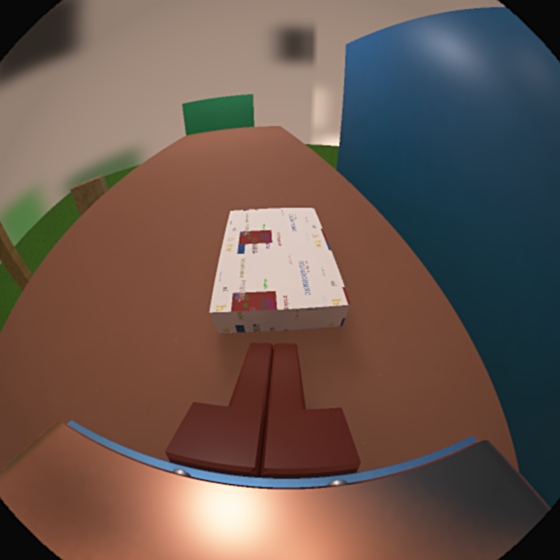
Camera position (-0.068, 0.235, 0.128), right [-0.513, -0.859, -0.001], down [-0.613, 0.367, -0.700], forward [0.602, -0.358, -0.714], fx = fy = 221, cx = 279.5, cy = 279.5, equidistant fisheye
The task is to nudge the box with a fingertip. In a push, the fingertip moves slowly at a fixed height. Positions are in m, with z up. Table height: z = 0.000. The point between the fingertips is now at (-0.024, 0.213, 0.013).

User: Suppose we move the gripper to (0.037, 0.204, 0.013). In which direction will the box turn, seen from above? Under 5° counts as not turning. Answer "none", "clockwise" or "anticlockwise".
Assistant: clockwise

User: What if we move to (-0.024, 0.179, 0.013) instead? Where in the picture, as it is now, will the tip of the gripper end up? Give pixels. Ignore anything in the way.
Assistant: (321, 334)

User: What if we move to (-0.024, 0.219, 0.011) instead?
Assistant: (262, 367)

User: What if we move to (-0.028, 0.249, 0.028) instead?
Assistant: (209, 387)
